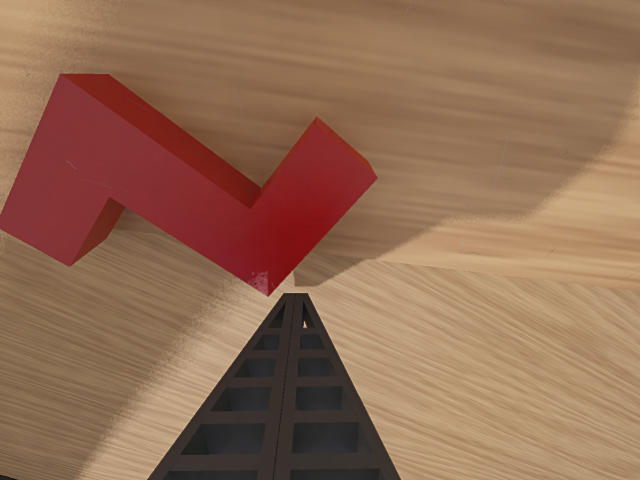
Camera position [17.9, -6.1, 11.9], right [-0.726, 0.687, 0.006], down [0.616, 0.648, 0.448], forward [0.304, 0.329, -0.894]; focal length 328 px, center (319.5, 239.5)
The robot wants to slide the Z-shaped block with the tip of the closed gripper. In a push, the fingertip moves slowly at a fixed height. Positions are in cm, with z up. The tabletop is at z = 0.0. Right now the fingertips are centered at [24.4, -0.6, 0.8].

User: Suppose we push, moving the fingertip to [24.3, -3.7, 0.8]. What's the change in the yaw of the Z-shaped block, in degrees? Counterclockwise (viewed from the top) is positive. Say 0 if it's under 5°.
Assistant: 0
